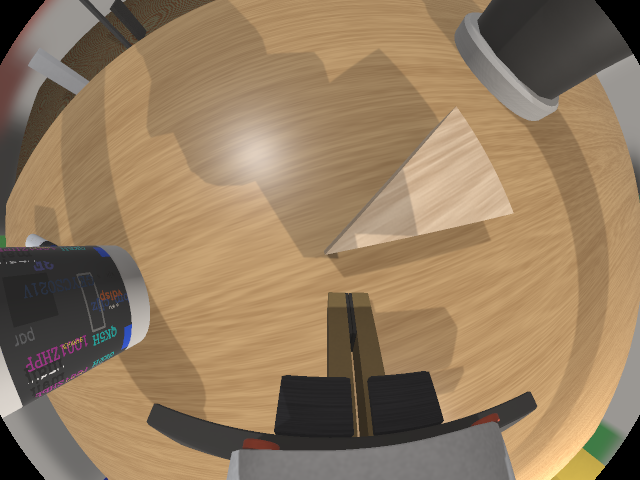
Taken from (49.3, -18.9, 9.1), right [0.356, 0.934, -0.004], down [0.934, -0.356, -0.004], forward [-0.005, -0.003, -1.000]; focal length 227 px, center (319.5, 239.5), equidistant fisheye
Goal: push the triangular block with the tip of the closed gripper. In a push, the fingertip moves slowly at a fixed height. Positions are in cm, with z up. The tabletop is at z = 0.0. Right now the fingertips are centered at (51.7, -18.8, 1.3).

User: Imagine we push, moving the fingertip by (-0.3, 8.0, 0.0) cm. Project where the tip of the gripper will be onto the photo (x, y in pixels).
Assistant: (505, 219)

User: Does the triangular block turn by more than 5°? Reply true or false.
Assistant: false
